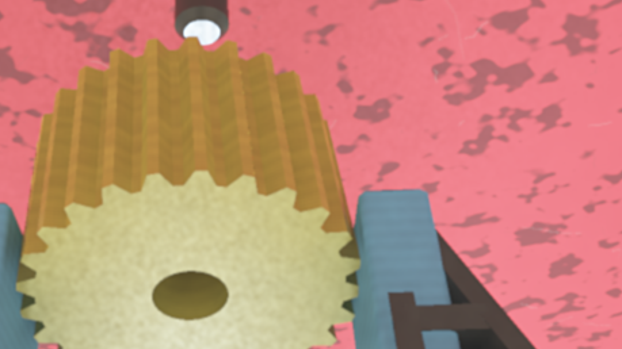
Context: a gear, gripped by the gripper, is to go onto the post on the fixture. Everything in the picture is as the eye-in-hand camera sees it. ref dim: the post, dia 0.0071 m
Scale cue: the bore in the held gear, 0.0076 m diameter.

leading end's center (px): (183, 154)
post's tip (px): (201, 32)
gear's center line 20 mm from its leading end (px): (190, 293)
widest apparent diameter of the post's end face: 35 px
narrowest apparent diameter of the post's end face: 24 px
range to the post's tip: 11.6 cm
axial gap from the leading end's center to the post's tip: 17.9 mm
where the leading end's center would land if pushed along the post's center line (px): (183, 41)
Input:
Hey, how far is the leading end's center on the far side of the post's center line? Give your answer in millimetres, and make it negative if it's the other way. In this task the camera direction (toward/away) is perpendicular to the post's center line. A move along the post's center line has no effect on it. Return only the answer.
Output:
1.5
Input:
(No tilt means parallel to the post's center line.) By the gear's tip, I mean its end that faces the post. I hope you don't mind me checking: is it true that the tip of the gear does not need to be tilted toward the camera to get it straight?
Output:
No
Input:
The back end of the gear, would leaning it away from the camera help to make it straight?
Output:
Yes
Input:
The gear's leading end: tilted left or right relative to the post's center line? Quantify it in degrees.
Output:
left, 2 degrees
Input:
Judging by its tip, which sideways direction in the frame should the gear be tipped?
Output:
Right
